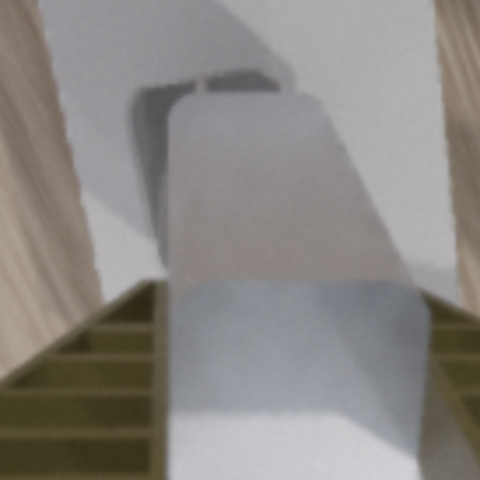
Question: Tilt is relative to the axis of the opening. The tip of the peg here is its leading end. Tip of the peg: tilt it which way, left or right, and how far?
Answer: 7° to the right

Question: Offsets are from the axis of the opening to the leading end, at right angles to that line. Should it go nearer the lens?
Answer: No

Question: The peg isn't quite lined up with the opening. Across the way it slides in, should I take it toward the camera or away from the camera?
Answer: away

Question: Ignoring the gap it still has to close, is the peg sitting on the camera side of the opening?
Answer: Yes

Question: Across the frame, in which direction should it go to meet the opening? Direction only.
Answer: left

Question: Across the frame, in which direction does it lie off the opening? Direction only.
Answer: right

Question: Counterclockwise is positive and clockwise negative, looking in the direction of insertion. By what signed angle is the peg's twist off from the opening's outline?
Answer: -10°

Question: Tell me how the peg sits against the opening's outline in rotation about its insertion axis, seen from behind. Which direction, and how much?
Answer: Clockwise, 10 degrees

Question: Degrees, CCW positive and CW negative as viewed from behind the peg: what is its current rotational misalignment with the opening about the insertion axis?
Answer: -10°

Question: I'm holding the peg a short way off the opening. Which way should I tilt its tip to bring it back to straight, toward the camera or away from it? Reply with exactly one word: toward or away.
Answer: toward
